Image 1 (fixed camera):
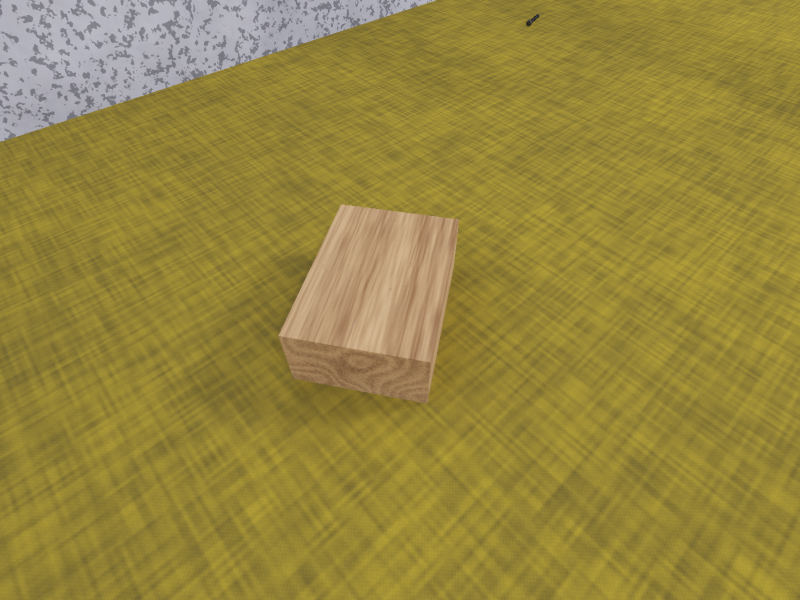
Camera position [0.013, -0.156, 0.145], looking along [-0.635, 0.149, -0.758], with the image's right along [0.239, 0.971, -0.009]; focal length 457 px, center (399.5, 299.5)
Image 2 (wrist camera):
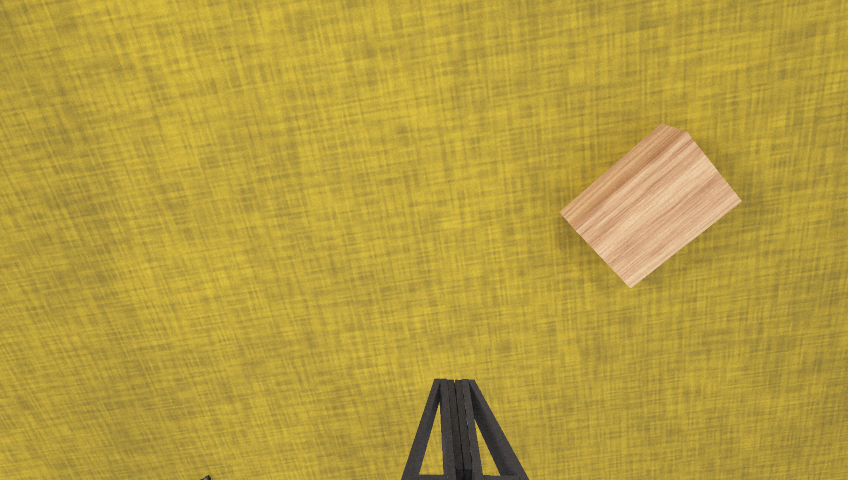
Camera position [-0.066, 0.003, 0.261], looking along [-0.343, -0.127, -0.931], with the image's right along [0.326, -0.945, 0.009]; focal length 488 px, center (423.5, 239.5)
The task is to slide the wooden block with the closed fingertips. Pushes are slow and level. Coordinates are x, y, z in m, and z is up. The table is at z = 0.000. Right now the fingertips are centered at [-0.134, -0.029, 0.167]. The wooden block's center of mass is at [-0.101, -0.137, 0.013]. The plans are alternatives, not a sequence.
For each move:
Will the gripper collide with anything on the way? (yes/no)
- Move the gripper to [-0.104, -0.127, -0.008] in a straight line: yes
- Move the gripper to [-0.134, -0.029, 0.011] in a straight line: no
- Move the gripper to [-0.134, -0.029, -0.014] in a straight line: yes
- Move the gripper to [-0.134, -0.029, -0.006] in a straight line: yes
